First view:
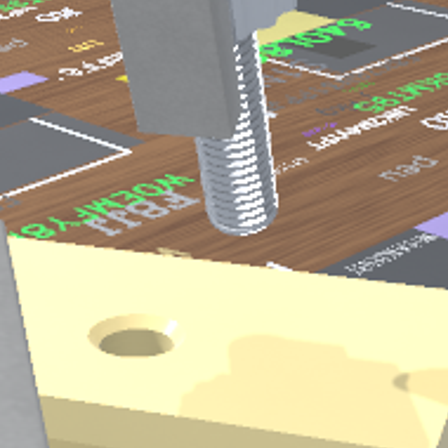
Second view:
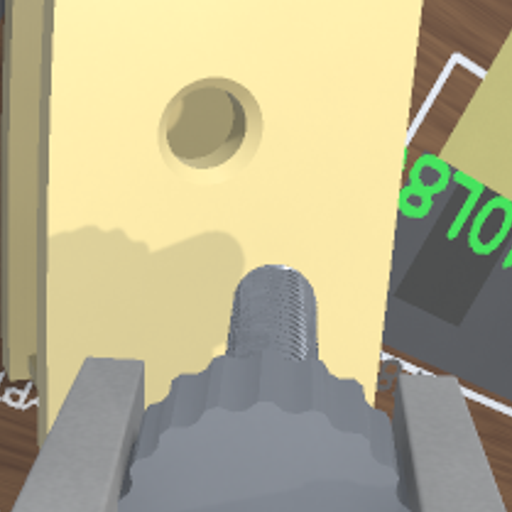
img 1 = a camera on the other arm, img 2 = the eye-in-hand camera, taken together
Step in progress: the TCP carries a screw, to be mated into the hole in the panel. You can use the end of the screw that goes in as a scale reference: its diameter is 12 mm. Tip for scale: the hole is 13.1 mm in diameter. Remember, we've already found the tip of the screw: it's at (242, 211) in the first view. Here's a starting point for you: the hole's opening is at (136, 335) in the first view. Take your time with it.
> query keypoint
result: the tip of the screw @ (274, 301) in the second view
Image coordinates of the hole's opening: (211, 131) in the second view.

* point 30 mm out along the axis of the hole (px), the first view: (133, 174)
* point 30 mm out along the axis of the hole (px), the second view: (286, 188)
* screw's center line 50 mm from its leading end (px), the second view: (265, 485)
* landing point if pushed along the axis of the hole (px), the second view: (216, 243)
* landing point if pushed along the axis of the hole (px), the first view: (242, 343)
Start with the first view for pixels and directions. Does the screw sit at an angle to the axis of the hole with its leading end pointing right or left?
right
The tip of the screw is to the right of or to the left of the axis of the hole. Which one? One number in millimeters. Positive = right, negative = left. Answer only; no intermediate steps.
18.2
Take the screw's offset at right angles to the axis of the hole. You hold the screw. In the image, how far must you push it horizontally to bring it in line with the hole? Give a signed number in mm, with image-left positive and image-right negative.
+18.2 mm
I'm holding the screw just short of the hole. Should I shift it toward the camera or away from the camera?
I should shift it away from the camera.
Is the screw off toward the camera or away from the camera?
toward the camera
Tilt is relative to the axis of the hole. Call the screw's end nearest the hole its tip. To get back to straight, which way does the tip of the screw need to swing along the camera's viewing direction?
Toward the camera
